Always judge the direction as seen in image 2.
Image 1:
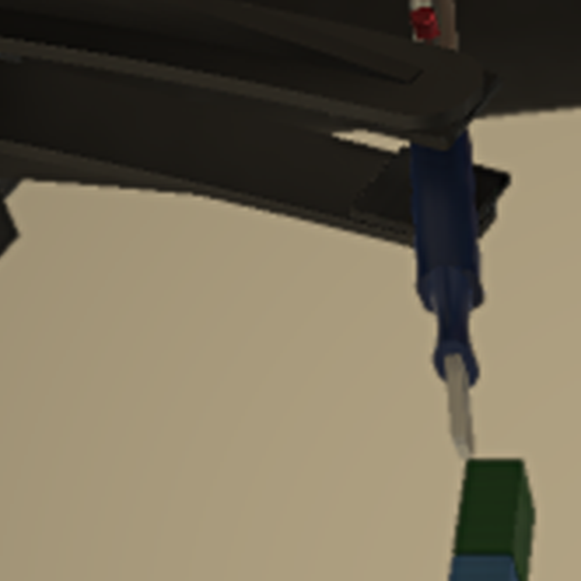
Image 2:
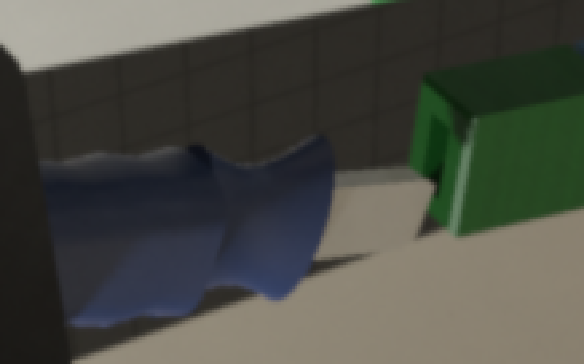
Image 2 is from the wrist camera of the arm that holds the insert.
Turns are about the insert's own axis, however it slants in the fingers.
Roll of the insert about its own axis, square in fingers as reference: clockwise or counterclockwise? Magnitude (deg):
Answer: clockwise, 5°

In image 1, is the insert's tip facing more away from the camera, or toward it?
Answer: toward
